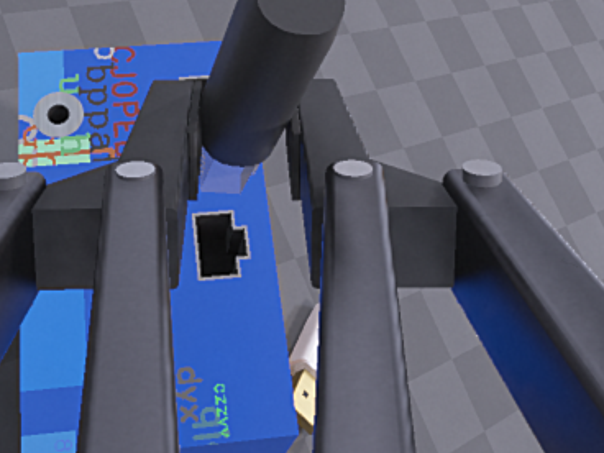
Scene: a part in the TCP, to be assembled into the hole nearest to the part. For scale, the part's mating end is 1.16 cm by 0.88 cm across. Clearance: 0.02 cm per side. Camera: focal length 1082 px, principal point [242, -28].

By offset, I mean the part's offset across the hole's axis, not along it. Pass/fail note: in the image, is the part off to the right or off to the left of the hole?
Off to the left
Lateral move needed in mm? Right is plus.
2.0 mm
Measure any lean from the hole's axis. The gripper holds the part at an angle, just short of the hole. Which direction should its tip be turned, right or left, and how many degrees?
Right, 6 degrees
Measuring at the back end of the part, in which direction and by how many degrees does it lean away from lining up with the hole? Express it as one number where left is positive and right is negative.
-6°
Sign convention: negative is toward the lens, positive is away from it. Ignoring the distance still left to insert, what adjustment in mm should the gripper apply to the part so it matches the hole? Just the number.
-2.8
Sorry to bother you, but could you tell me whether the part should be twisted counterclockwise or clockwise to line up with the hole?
Counterclockwise
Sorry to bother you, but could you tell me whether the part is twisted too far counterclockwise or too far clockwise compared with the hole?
Clockwise
